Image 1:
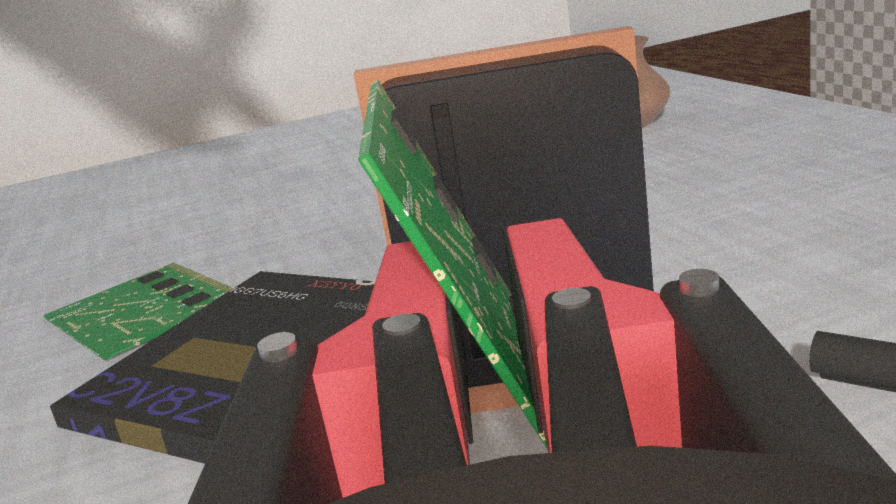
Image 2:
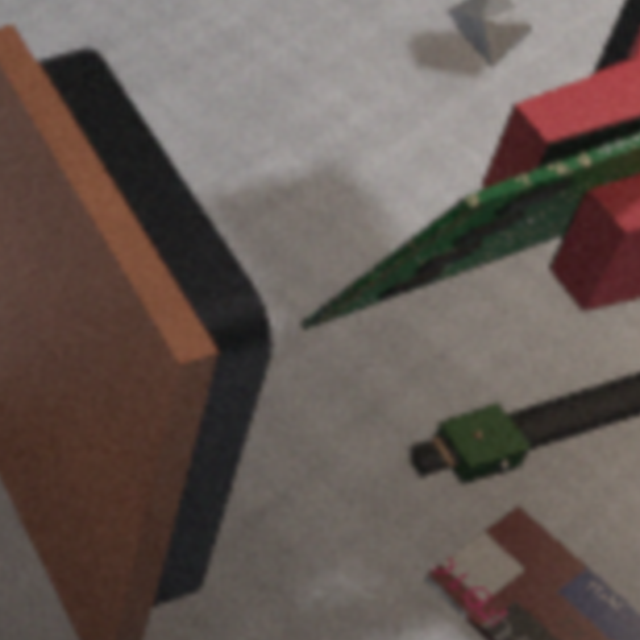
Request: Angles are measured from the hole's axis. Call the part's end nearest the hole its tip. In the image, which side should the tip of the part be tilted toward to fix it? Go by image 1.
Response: Right

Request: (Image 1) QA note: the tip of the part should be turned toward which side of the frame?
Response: Right

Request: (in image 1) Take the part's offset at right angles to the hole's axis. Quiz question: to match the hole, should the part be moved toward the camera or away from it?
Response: Away from it

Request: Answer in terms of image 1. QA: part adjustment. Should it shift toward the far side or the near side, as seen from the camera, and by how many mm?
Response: Far side, 15.9 mm

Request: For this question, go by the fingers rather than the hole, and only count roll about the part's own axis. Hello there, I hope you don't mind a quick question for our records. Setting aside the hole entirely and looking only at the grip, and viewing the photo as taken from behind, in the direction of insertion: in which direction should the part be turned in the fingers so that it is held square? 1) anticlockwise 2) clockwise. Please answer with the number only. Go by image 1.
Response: 2

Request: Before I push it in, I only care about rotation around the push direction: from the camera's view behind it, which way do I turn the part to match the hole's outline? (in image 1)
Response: Clockwise

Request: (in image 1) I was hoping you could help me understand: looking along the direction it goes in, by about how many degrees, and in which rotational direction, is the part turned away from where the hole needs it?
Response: 22° counterclockwise

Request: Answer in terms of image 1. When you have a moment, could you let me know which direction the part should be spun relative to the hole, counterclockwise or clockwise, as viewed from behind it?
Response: Clockwise
